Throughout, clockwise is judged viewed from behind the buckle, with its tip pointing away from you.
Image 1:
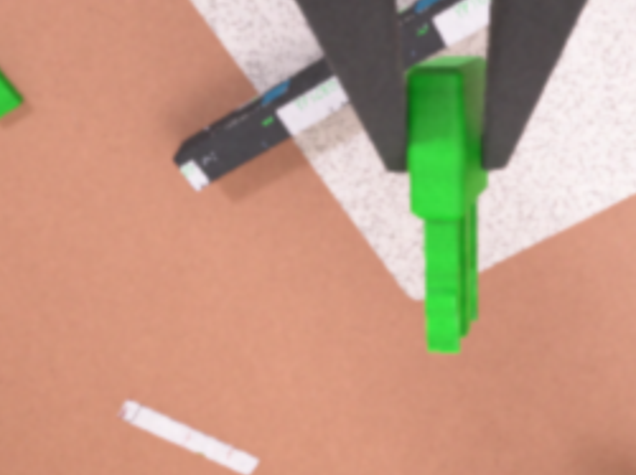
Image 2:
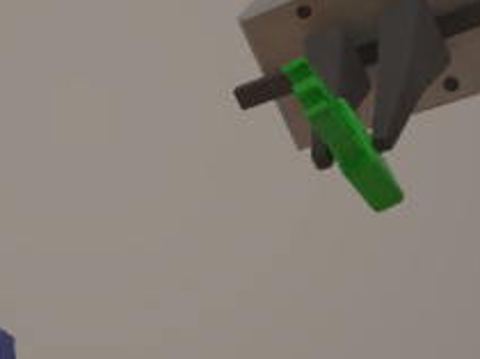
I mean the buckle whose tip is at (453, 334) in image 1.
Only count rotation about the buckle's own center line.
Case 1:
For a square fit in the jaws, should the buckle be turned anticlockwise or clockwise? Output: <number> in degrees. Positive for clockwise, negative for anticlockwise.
-13
